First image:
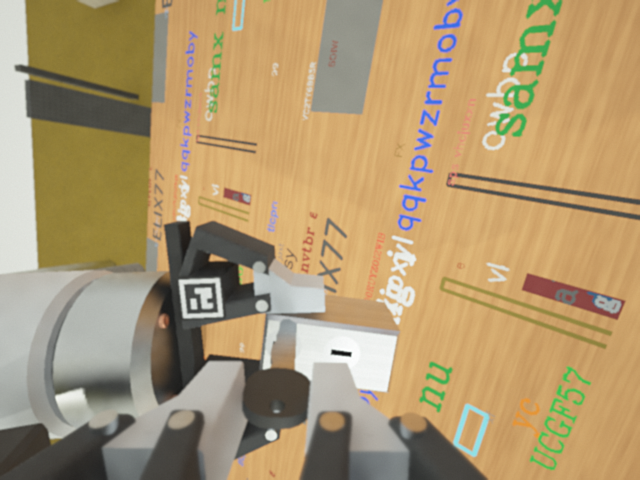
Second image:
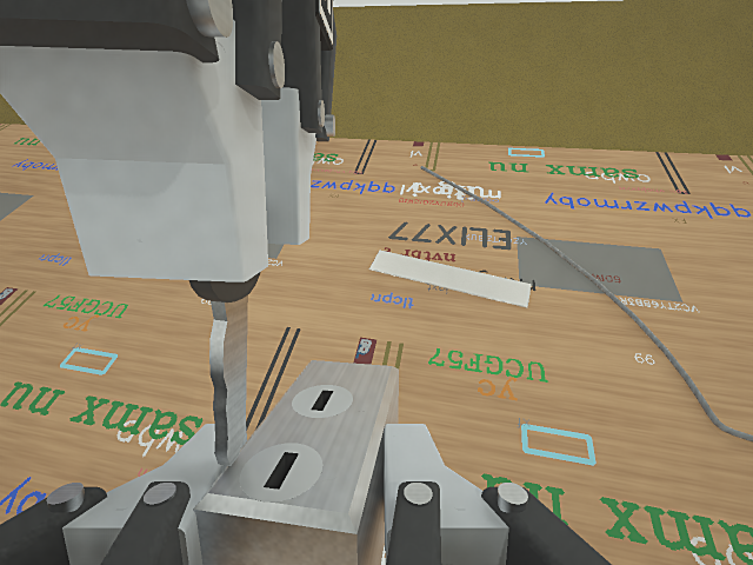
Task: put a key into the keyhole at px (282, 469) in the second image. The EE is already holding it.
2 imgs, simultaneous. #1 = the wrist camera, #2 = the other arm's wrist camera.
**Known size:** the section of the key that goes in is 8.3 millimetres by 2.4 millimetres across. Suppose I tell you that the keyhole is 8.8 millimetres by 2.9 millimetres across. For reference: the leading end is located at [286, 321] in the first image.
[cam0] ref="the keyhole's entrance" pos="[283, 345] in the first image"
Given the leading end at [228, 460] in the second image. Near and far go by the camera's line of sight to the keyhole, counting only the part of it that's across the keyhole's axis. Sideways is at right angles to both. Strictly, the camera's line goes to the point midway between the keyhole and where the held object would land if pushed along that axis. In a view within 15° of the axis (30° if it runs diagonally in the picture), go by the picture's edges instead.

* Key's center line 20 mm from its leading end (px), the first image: [283, 352]
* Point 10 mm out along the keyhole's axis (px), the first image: [280, 359]
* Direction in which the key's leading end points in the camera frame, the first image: [-0.06, -0.24, 0.97]
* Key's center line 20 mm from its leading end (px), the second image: [229, 356]
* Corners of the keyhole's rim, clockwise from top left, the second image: [284, 452], [299, 453], [279, 489], [263, 487]
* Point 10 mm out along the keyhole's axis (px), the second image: [278, 419]
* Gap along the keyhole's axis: 1 mm
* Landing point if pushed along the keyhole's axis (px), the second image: [228, 463]
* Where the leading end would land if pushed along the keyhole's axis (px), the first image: [286, 321]

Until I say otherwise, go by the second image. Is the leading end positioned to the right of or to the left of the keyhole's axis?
Left

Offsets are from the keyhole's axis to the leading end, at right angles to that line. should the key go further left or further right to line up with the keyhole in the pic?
further right

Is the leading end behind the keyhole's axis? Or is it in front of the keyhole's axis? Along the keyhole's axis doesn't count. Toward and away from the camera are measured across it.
Behind

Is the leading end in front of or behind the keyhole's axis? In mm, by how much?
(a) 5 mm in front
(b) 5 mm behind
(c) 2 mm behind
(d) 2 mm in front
b

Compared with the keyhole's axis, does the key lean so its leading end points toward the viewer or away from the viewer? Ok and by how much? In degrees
Toward, 2°

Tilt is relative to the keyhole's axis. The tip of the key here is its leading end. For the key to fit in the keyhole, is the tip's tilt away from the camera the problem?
No

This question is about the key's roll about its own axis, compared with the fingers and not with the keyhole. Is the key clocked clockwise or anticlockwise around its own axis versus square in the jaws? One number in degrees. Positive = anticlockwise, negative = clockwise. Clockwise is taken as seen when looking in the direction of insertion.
-7

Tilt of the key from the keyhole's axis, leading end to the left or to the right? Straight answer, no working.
Left

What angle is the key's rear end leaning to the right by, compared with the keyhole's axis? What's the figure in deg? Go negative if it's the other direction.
+6
